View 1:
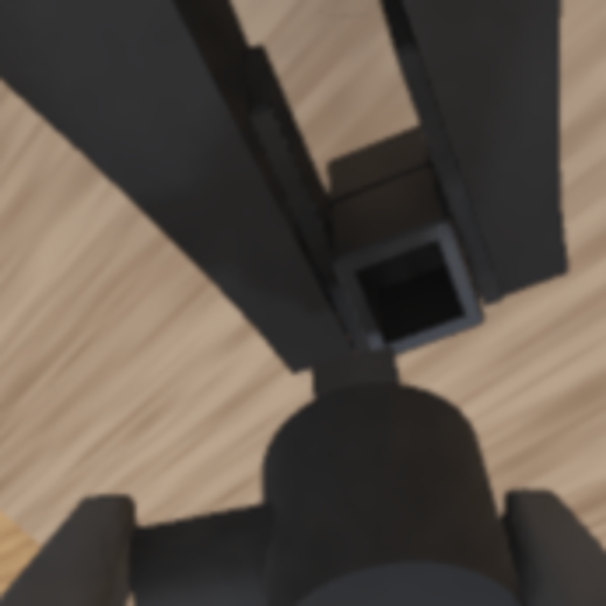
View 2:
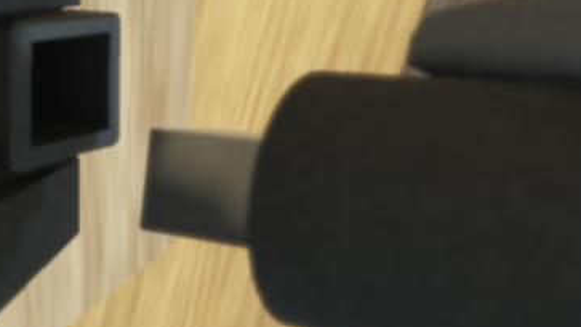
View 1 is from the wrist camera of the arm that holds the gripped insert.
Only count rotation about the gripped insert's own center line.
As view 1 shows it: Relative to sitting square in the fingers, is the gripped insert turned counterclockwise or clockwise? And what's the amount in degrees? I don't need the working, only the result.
counterclockwise, 11°

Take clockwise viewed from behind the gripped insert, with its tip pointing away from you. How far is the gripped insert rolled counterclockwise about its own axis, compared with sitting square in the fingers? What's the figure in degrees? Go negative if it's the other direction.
11

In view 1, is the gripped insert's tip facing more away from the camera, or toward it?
away

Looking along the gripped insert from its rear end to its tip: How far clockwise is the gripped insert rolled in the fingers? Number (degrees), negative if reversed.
-11
